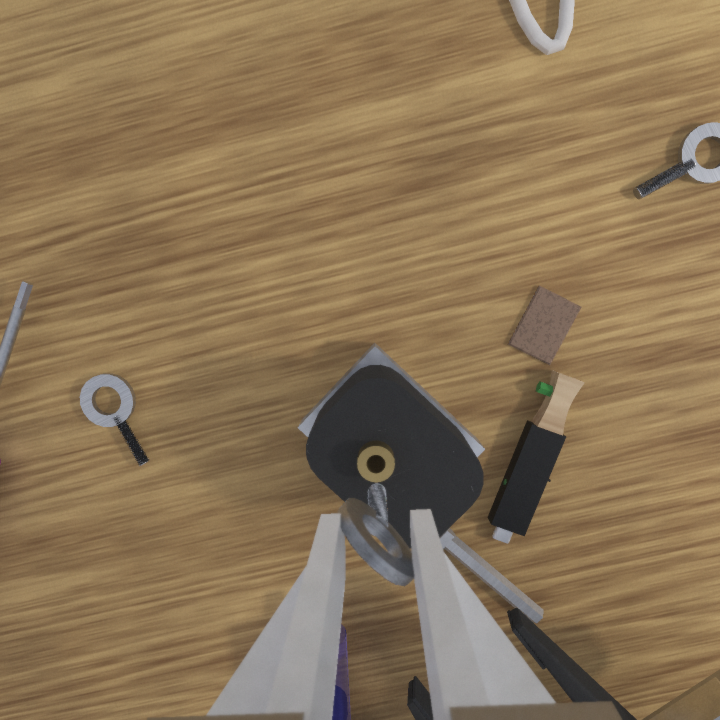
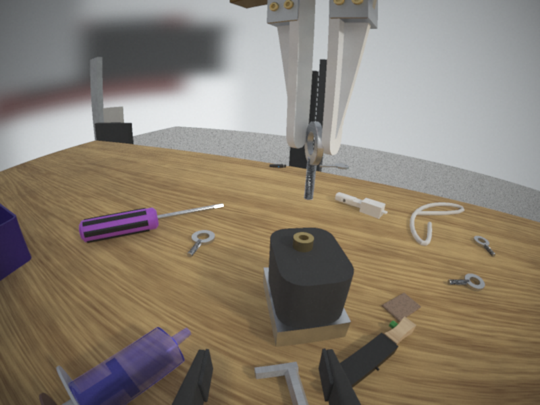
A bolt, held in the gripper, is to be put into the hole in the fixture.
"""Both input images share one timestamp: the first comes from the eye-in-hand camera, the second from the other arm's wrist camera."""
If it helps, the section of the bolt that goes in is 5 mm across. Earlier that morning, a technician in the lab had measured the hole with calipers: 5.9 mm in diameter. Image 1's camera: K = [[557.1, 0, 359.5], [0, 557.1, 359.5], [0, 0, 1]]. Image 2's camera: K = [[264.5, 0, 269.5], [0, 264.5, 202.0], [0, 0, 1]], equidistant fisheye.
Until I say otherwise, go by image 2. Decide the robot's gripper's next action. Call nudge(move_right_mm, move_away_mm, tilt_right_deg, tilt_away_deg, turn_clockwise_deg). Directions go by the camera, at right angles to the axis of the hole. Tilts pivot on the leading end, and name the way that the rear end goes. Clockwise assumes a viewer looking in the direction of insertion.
nudge(-0.1, 0.0, 0, 0, 0)
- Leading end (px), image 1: (376, 491)
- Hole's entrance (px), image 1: (375, 464)
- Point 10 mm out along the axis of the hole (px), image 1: (376, 474)
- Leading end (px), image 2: (308, 198)
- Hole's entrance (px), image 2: (303, 237)
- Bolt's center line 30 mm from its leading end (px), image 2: (313, 141)
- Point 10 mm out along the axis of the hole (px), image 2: (305, 221)
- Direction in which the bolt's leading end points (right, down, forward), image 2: [-0.04, 0.91, 0.41]
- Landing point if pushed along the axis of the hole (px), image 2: (303, 237)
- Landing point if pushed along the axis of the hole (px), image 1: (376, 464)
